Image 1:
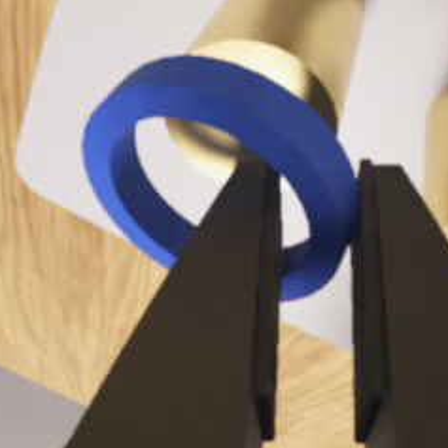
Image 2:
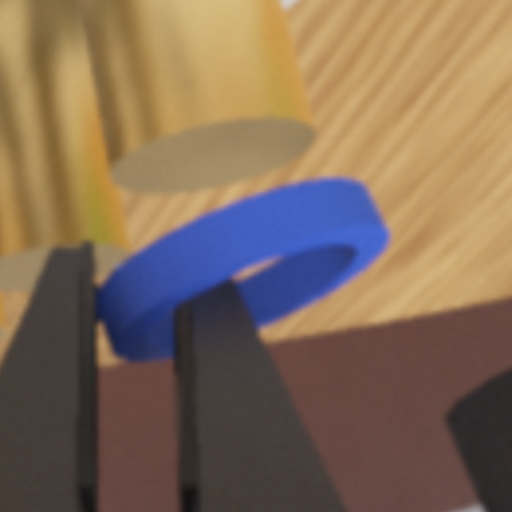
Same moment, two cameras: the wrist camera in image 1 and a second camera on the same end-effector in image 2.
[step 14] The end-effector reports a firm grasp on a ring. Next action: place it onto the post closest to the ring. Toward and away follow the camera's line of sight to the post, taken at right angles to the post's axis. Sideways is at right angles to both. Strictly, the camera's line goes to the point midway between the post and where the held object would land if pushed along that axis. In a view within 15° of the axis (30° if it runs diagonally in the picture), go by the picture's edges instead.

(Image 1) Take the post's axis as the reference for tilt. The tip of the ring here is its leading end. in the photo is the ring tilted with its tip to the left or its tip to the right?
right
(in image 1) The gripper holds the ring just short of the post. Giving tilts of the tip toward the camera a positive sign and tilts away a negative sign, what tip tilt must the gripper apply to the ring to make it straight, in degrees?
-8°
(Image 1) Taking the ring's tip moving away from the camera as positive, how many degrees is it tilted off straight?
-8°
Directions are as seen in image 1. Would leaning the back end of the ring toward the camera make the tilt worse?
No
